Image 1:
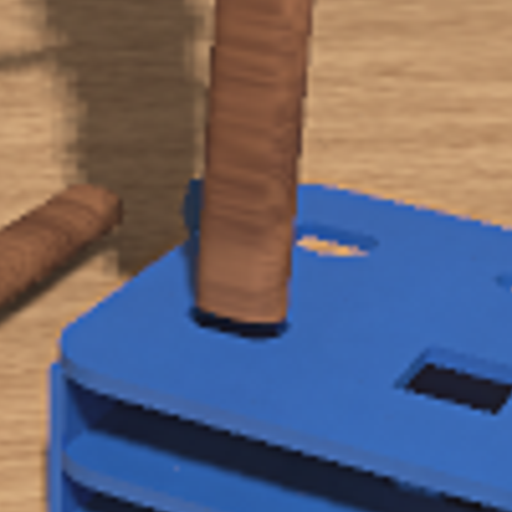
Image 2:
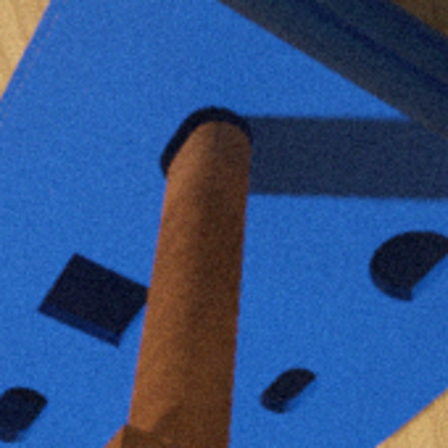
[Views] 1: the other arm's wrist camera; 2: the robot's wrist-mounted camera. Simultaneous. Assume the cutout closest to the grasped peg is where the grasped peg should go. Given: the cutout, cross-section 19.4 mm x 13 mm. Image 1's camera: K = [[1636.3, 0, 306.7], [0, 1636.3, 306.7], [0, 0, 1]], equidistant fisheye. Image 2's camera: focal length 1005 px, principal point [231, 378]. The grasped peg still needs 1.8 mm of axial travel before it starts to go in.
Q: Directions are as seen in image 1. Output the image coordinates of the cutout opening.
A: [237, 319]
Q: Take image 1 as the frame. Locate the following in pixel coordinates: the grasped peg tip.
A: [241, 308]
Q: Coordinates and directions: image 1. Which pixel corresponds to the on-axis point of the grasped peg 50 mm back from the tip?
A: [260, 43]
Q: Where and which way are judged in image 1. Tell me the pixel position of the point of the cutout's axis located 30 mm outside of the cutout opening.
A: [249, 164]
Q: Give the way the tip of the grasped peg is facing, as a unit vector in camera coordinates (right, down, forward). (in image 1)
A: [-0.08, 0.90, 0.42]
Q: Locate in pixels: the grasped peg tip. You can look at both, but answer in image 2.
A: [209, 161]
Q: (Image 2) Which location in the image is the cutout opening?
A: [205, 152]
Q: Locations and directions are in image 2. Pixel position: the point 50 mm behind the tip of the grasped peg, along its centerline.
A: [184, 374]
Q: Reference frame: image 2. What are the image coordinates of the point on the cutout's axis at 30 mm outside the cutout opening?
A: [190, 267]
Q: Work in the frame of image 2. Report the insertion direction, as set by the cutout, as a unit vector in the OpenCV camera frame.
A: [0.06, -0.74, 0.67]
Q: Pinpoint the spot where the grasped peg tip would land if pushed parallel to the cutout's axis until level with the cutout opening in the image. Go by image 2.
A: [210, 155]
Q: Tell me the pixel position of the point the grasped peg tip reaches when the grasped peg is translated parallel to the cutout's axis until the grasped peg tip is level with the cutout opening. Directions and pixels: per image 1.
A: [240, 317]
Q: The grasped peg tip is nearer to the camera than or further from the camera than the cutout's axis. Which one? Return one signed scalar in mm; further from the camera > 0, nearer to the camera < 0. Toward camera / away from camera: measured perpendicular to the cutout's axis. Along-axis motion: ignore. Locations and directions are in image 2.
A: 0.5
